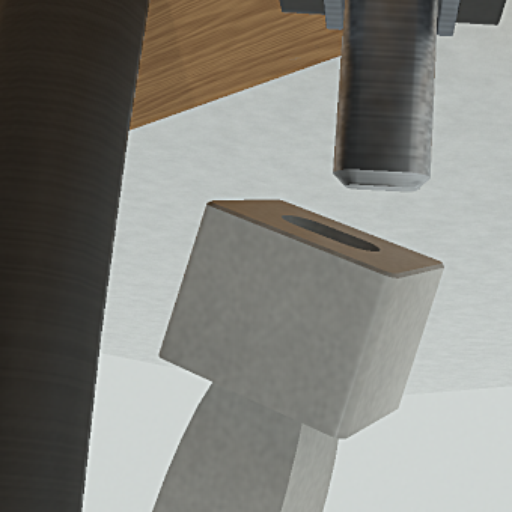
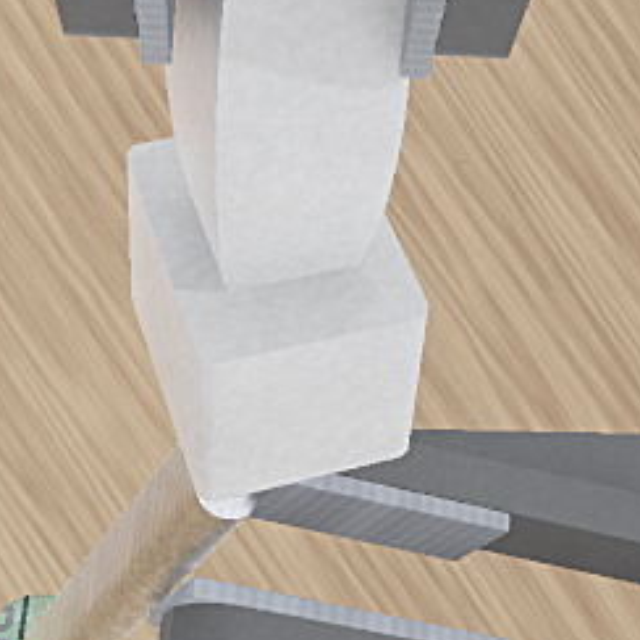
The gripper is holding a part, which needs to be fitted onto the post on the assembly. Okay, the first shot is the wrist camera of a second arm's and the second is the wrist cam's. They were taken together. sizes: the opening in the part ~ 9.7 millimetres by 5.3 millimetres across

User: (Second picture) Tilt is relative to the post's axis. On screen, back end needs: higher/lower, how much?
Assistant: Lower, 15.9°
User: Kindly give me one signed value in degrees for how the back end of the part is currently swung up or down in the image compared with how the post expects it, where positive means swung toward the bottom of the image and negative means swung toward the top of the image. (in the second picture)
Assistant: -15.9°
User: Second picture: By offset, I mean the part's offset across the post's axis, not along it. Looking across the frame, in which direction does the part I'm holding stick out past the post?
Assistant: To the right.
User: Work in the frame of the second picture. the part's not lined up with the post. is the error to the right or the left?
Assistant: to the right
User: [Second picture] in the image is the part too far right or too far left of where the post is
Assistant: too far right
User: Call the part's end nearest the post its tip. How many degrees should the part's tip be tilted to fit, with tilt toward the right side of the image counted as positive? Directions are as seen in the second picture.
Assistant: -15.6°
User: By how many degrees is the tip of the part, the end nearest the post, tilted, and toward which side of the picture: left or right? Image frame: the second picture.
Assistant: 15.6° to the right
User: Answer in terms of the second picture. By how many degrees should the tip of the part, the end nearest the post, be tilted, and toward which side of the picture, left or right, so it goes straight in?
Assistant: 15.6° to the left
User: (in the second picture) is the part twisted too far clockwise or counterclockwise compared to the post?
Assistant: counterclockwise
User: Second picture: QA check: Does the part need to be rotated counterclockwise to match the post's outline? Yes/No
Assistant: No
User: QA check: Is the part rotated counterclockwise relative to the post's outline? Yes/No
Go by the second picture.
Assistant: Yes
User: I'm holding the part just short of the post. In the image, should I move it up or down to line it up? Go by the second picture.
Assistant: down
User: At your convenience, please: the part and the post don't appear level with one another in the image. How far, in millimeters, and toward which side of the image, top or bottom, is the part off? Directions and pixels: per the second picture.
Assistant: Toward the top, 4 mm
